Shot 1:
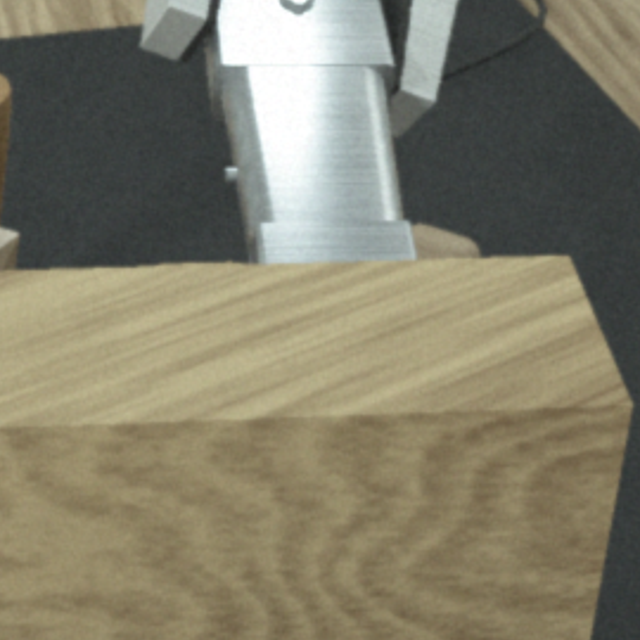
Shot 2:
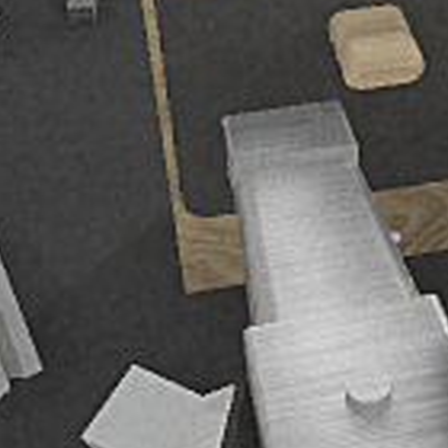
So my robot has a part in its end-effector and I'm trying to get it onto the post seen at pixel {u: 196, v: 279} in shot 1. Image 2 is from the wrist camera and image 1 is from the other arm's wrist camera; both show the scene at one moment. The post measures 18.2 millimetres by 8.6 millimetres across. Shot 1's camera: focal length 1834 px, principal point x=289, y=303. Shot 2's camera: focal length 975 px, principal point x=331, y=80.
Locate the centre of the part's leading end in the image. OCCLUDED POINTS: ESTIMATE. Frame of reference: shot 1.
x=340, y=333
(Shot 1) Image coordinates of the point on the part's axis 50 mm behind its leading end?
x=310, y=137
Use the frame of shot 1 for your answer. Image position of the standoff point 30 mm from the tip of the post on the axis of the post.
x=184, y=181
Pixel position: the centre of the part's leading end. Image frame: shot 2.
x=284, y=138
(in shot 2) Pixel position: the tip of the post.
x=387, y=77
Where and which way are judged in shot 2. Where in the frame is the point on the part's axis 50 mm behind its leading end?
x=328, y=288
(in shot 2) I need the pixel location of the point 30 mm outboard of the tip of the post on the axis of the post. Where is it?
x=425, y=174
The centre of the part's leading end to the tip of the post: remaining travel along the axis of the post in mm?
1.7 mm
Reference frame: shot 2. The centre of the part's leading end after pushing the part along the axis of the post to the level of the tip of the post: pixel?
x=282, y=133
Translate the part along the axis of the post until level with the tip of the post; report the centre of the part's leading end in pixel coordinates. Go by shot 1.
x=342, y=339
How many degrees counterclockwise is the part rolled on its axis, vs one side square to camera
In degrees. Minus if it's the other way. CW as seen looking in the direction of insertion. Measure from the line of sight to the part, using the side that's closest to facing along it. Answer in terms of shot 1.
11
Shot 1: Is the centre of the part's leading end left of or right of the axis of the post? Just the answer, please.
right
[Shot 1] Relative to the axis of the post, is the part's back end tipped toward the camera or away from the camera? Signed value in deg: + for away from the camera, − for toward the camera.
-10
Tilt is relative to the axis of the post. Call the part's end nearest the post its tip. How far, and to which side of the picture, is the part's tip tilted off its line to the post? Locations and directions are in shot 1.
2° to the left
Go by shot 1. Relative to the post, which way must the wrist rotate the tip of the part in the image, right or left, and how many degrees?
Right, 2 degrees
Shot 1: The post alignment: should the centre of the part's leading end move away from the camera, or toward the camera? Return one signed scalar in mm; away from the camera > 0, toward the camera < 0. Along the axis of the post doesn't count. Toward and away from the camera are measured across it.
-16.7
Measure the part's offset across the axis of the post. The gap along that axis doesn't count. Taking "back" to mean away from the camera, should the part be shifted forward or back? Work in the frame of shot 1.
forward
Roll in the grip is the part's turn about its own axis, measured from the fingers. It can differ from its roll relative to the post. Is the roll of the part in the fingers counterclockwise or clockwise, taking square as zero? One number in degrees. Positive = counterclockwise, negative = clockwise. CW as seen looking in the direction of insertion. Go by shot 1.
-21
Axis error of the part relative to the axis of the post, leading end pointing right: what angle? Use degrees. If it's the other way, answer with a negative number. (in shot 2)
-2
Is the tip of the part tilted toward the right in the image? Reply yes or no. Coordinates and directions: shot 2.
no
